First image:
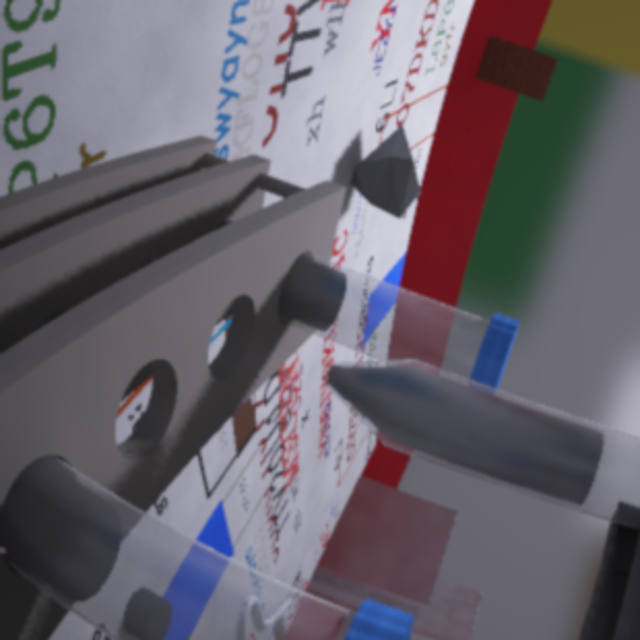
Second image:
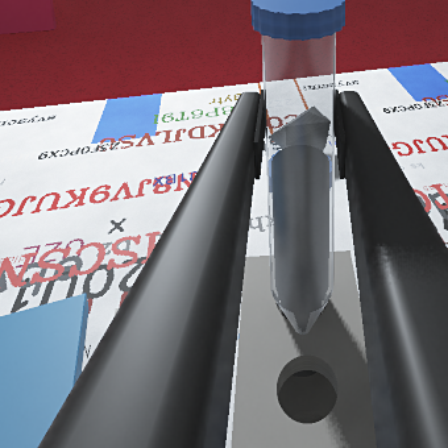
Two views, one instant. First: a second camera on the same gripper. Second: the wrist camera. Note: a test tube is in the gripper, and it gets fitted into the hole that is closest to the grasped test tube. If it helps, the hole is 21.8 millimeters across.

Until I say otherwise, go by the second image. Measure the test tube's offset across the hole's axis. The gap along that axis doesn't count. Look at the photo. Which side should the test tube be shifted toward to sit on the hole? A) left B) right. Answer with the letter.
B
